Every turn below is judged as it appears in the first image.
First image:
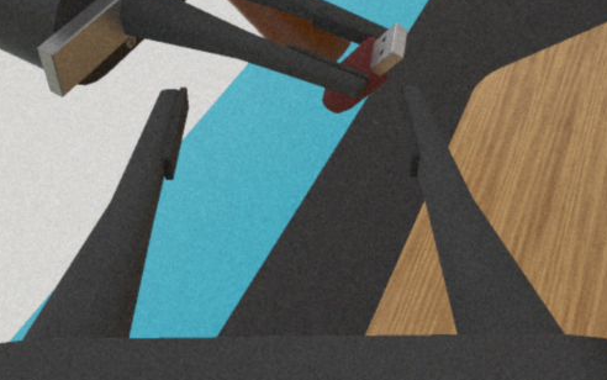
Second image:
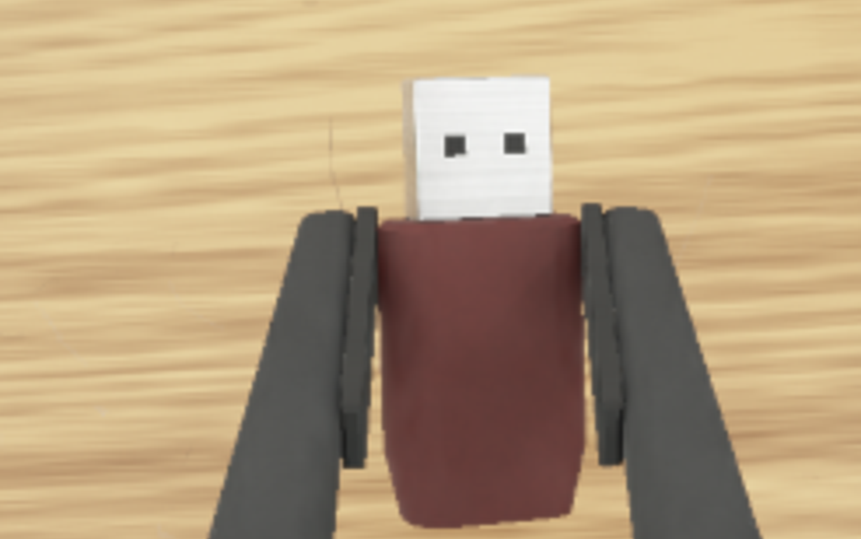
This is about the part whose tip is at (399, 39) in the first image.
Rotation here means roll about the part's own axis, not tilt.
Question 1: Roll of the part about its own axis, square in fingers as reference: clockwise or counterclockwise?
counterclockwise
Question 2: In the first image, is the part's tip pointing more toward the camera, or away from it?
toward
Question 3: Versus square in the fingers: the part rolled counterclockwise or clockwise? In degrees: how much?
18 deg counterclockwise
